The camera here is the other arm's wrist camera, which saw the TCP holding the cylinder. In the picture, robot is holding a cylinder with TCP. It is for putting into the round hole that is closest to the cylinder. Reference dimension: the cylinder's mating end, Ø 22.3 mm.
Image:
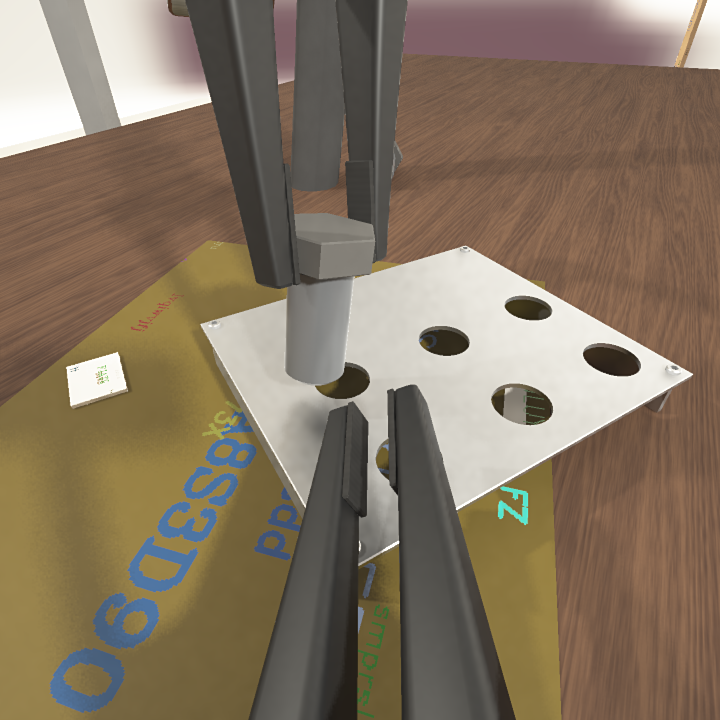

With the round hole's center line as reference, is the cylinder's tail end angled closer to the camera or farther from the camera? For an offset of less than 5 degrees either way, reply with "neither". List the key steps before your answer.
If it were straight, the cylinder would be seen about 50° from end-on
It's seen about 58° from end-on
Its tail end leans 58 - 50 = 8° farther from the camera, so its leading end points closer to the camera
=> Farther
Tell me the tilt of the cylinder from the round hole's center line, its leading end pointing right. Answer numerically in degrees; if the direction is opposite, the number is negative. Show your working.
Leading end at [314, 372]
50 mm back along its center line: [323, 241]
If it were straight, that would be at [302, 248]
The difference has a component of 21.2 px right
At about 3.17 px/mm, that's 21.2 / 3.17 = 6.7 mm
Its tail end leans asin(6.7 / 50) = 8° that way, so its leading end points left
=> -8
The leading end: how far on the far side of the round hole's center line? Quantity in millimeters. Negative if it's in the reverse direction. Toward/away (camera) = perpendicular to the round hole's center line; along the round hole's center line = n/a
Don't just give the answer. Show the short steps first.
Leading end at [314, 372], round hole at [342, 379]
Gap along the axis ≈ 13.2 mm
Pushed straight in, it lands at [316, 397]
Its miss has a component of 15.9 px closer to the camera
Scale that way ≈ 1.67 px/mm
Offset = 15.9 / 1.67 = 9.5 mm
=> -9.5
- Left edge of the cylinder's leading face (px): [289, 370]
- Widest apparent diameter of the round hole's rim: 56 px
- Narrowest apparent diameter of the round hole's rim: 37 px
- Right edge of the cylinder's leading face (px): [338, 373]
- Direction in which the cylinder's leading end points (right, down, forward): [-0.11, 0.86, 0.50]
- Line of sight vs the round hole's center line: 49 degrees
